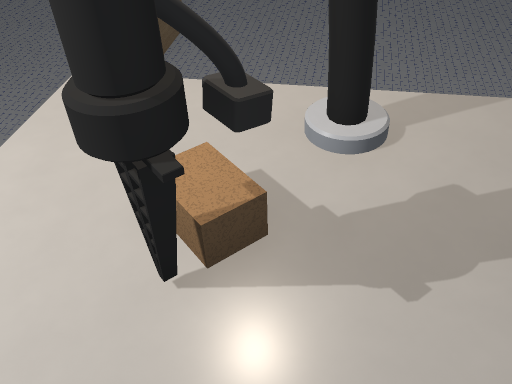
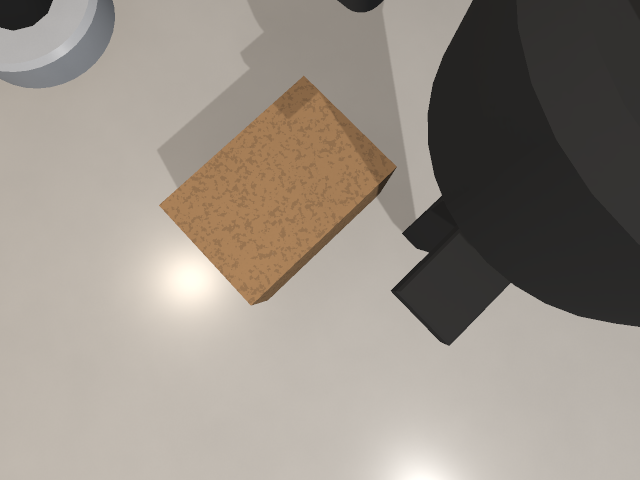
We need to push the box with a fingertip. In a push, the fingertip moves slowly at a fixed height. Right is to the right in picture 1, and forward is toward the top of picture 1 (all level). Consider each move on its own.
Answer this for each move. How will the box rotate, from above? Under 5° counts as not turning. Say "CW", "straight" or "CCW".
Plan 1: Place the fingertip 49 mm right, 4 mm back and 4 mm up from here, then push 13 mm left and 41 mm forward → straight
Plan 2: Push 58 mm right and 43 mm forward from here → CCW
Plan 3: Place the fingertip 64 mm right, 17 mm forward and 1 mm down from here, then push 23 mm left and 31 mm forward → straight
